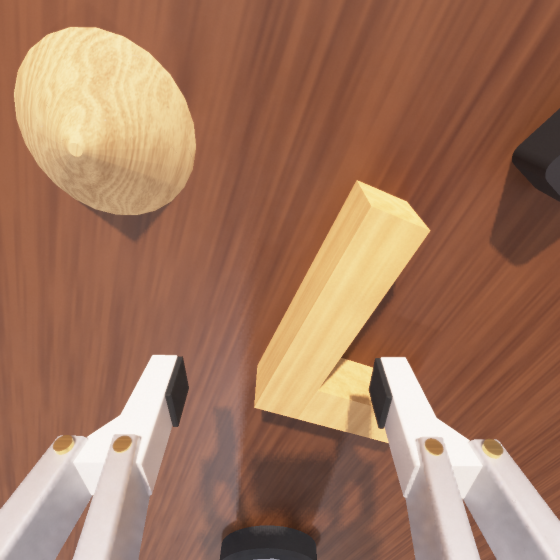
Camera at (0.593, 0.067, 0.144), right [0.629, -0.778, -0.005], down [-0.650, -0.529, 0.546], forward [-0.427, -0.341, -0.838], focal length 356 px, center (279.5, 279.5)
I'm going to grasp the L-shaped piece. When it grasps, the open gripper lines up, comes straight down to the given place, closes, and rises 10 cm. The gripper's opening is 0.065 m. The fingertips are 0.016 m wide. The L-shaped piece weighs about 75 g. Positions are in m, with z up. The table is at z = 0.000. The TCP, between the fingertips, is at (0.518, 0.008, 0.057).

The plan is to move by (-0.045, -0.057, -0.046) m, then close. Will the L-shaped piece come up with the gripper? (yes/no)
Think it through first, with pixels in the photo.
Open fingertips: (250, 397) and (364, 398)
Their height above the table: 0.012 m
Way in: a finger hits the L-shaped piece at (373, 415).
Answer: no

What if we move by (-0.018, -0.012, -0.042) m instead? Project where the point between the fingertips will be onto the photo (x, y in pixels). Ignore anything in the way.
(274, 336)

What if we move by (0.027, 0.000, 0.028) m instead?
(343, 400)
